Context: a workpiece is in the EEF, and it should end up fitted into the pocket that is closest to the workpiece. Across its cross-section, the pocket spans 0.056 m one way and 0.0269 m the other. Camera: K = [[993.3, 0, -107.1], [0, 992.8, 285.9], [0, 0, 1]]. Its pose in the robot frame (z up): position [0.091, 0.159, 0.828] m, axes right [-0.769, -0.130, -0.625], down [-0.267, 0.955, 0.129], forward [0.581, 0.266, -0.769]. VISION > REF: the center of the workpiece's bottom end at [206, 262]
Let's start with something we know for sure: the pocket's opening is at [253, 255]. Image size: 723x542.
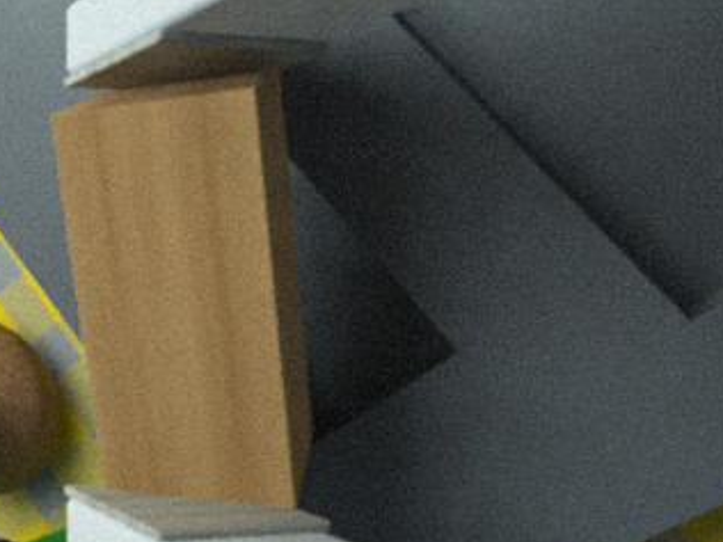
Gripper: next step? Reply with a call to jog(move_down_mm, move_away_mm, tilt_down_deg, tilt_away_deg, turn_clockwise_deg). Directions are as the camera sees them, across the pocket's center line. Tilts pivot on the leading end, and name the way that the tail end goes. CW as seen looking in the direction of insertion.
jog(0.9, -3.0, -12, 8, -37)
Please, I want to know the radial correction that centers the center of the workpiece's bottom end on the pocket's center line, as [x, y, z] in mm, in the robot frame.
[-3.1, -0.8, 0.0]
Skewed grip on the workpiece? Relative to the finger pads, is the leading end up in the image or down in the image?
up
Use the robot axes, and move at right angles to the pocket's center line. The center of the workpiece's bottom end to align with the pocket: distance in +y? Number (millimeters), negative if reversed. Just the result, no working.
-0.8
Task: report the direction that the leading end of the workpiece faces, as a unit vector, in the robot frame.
[0.22, -0.11, -0.97]
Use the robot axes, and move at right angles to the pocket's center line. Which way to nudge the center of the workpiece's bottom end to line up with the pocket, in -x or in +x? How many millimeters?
-x, 3.1 mm
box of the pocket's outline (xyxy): [86, 61, 459, 451]
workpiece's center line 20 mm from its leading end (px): [178, 304]
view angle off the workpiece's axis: 19°
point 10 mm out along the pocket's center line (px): [229, 262]
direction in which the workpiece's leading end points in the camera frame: [0.45, -0.29, 0.84]
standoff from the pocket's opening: 10.9 mm
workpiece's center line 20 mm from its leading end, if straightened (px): [148, 279]
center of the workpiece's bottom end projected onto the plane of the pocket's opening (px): [232, 255]
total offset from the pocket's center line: 3.2 mm
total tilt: 15°
